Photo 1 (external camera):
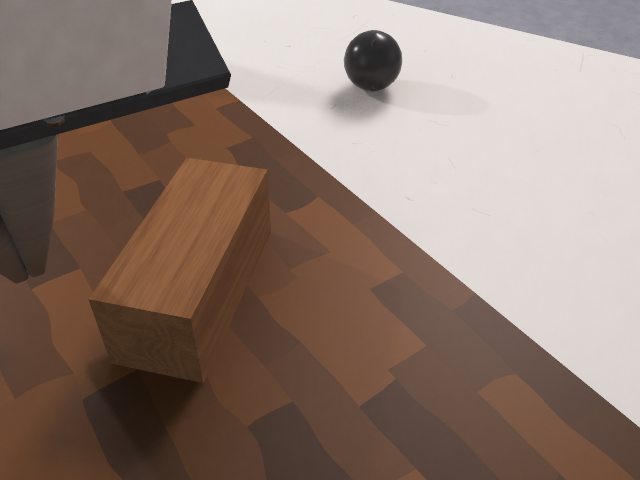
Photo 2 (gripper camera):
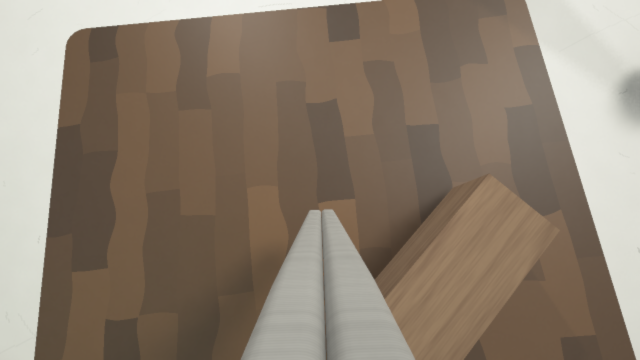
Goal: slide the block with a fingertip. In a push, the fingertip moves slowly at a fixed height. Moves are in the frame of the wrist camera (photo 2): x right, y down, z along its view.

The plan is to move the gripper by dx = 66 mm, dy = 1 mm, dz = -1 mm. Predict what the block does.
It slides, and turns clockwise by about 30° (seen from above).

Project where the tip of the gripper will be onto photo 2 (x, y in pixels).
(479, 223)

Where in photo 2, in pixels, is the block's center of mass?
(445, 271)

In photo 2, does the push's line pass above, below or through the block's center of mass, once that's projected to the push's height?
Above it

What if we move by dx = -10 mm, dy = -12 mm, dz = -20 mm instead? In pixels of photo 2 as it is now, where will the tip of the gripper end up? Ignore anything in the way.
(294, 195)

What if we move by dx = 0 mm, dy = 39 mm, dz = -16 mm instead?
(321, 335)
